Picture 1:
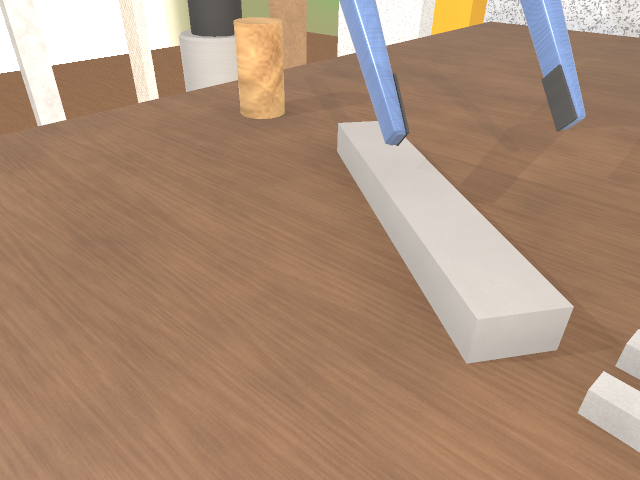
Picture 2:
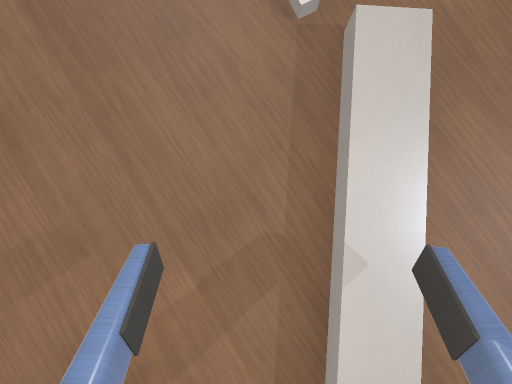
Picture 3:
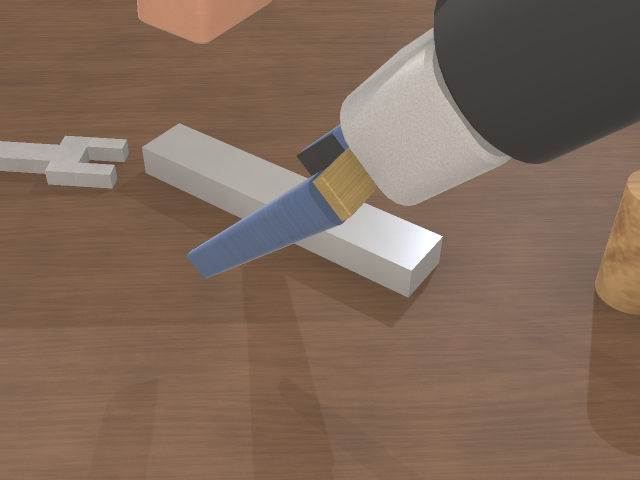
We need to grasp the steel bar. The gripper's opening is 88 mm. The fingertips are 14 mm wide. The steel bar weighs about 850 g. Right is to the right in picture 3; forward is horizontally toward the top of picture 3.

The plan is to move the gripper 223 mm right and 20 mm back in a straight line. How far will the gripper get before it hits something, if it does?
All the way
